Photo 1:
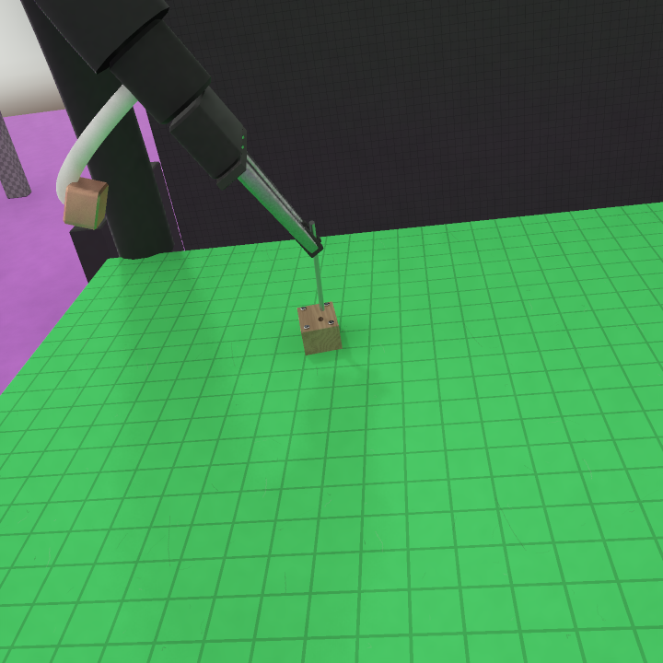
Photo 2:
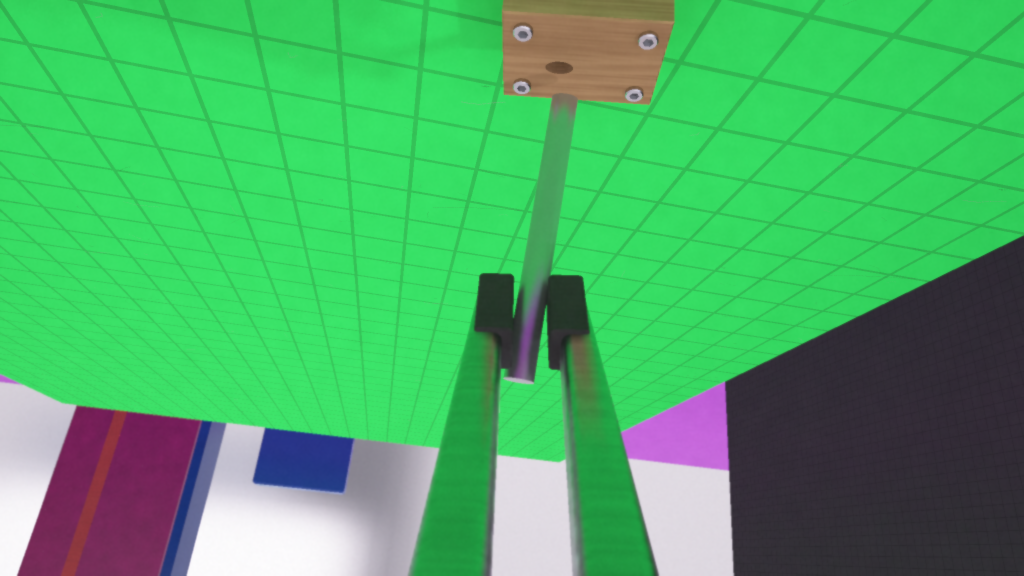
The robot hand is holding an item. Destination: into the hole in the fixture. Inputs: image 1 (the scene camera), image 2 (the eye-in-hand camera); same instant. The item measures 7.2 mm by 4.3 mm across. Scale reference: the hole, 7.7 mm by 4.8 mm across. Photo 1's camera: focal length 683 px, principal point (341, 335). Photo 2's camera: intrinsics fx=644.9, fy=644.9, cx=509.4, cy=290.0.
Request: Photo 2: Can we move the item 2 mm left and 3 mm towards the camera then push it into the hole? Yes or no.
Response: No. Tilt the item's tail end 5 degrees right and 2 degrees towards the camera, pivoting on its tip. Then make that move, and guide it straight in.

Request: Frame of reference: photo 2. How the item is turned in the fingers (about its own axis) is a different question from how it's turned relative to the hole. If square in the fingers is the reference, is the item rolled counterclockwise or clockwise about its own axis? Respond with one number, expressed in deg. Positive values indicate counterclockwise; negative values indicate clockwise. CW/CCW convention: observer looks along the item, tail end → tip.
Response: 0
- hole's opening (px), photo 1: (320, 319)
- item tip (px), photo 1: (322, 308)
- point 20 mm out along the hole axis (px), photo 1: (317, 298)
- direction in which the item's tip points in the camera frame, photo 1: [0.08, 0.81, 0.59]
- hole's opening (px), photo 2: (559, 67)
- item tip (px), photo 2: (565, 98)
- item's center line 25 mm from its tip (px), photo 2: (552, 176)
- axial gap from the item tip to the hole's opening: 8 mm
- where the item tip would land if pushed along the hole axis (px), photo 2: (566, 74)
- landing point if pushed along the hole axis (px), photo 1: (323, 317)
